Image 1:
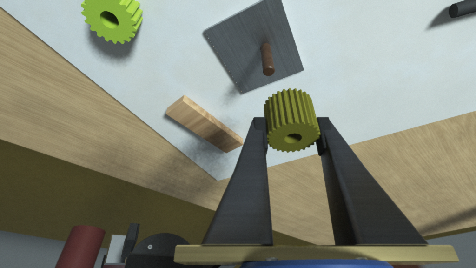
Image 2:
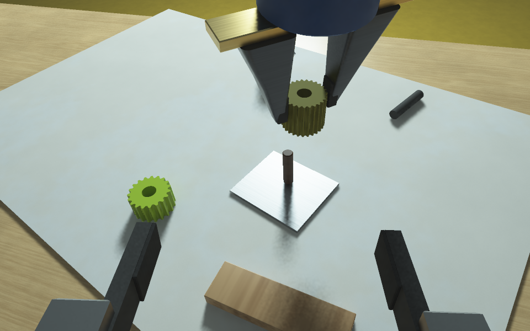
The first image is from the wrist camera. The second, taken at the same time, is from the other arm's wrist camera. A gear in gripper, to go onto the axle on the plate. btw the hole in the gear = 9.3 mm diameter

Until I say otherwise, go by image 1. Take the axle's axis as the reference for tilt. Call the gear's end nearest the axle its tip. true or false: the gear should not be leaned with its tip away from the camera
false

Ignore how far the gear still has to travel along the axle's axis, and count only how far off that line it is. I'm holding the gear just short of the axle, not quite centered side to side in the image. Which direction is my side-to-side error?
Rightward.

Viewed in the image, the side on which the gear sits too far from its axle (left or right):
Right

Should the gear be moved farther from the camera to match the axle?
No

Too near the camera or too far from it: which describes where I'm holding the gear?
Too far from it.
